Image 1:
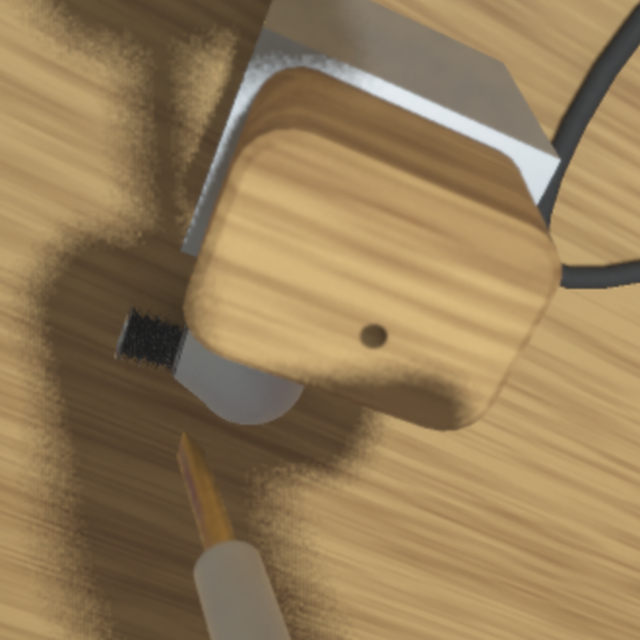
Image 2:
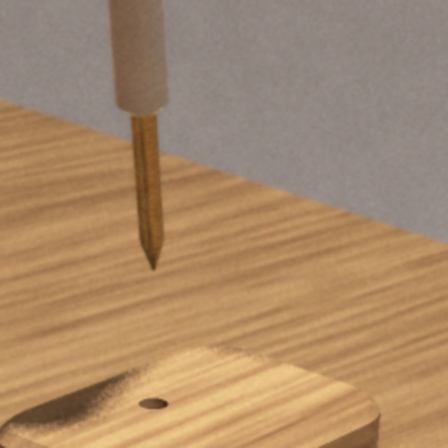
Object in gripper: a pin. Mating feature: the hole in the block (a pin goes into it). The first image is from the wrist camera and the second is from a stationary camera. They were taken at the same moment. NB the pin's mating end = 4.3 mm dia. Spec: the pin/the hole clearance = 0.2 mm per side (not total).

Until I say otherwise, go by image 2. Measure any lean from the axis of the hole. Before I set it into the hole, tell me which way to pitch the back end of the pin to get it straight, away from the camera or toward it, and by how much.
Away from the camera by 16°
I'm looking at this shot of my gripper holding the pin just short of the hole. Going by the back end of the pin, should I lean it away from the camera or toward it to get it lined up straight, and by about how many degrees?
Away from the camera, 16°
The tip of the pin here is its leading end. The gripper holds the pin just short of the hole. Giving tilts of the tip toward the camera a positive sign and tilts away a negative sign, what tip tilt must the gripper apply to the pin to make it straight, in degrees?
+16°
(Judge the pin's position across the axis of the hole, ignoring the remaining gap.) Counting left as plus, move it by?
-1 mm
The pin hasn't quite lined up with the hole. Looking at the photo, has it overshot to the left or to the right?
It has overshot to the left.
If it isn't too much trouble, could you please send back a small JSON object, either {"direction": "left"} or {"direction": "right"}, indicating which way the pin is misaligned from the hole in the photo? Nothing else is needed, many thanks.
{"direction": "left"}
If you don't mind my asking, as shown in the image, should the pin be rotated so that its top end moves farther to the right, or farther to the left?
Its top end should move 6° farther to the right.
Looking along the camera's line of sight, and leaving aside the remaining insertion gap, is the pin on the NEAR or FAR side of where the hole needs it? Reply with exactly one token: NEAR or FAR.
FAR
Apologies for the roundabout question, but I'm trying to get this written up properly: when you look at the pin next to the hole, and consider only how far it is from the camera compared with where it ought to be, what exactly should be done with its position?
Move it closer to the camera
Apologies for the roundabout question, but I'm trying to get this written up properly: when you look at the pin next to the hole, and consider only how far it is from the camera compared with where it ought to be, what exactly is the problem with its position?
It's too far from the camera
